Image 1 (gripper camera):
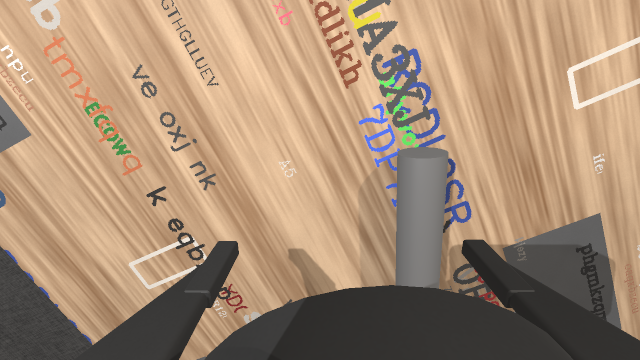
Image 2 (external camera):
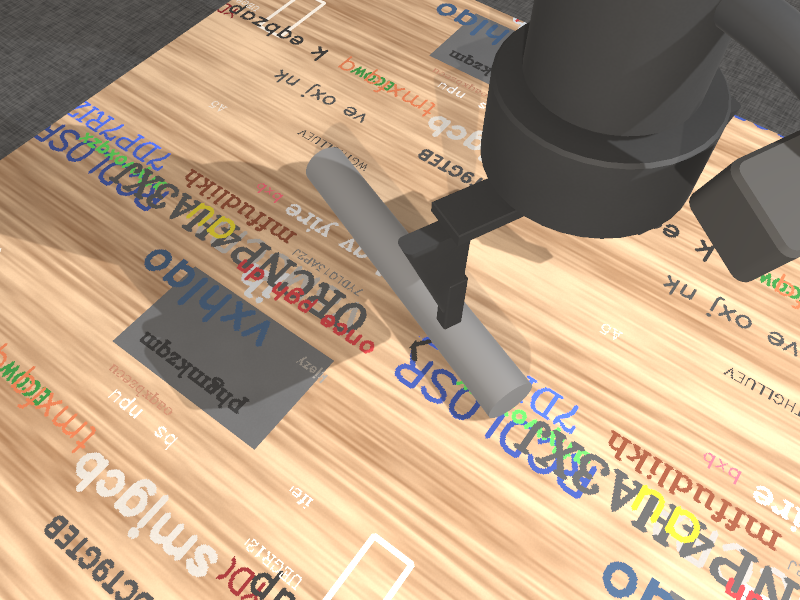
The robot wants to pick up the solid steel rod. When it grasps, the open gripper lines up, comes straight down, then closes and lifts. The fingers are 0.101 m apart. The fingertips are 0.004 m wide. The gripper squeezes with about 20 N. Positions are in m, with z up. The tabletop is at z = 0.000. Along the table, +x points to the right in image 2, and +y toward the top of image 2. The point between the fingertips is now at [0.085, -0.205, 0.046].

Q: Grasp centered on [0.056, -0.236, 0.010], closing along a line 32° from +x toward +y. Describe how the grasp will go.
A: It swings in the fingers, since they grip too far from its center of mass.
